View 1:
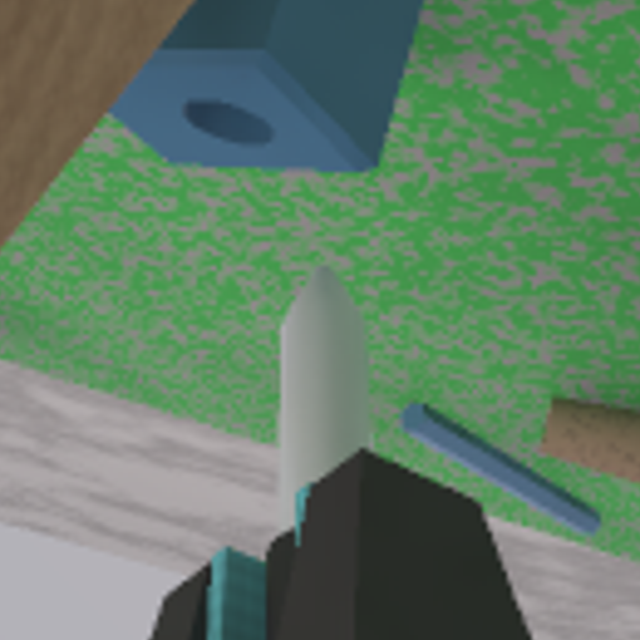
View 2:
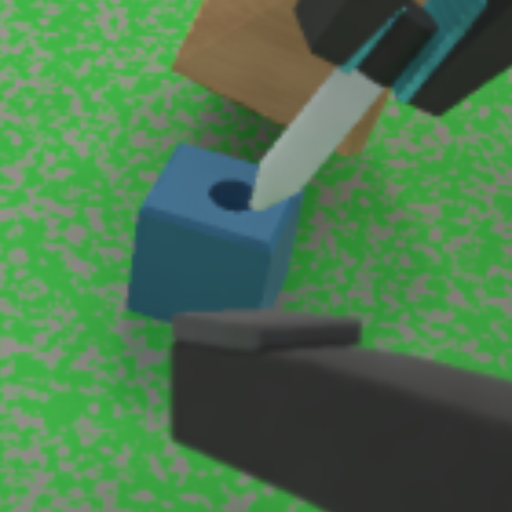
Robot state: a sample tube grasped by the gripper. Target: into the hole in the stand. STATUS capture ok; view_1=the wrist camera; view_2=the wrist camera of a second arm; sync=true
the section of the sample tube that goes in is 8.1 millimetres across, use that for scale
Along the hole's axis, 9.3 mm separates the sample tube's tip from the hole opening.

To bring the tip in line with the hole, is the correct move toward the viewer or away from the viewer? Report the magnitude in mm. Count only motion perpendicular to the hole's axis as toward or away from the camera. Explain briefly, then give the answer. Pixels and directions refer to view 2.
View 2: tip at (255, 207), hole at (233, 195)
View 1: tip at (323, 272), hole at (227, 123)
Let g be the gap along the axis, d the offset away from view 2's camera, and s the offset to the right in view 2
s ≈ 3.9 mm
In view 2 it looks -1.4 mm out along the axis: 0.78 g + 0.62 d - 0.01 s = -1.4
In view 1 it looks 10.8 mm out along the axis: 0.93 g - 0.24 d - 0.28 s = 10.8
Solving: g = 9.2 mm, d = -13.8 mm
Final answer: away, 13.8 mm
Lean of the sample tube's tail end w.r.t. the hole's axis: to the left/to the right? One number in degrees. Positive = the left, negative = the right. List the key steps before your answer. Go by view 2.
Tip at (255, 207)
30 mm back along its center line: (361, 76)
If it were straight, that would be at (279, 61)
The difference has a component of 84.7 px to the right
At about 6.27 px/mm, that's 84.7 / 6.27 = 13.5 mm
Its tail end leans asin(13.5 / 30) = 27° that way, so its tip points to the left
Final answer: -27
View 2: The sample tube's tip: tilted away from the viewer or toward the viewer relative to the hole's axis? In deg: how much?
toward, 11°
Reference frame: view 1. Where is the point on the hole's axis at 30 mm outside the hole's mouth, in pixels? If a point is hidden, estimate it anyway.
(134, 426)
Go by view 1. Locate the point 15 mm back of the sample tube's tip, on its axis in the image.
(324, 394)
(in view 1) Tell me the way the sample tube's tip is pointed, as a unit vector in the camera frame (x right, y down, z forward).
[0.00, -0.77, 0.64]
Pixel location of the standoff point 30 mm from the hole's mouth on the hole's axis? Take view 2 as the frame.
(255, 57)
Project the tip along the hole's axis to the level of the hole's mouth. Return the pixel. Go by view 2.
(247, 248)
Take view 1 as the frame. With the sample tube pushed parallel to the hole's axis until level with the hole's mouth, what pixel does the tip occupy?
(348, 185)
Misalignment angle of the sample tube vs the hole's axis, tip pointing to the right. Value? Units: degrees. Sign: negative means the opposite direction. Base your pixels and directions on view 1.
-10
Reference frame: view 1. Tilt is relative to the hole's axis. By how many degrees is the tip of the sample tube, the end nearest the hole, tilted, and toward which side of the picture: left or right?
10° to the left
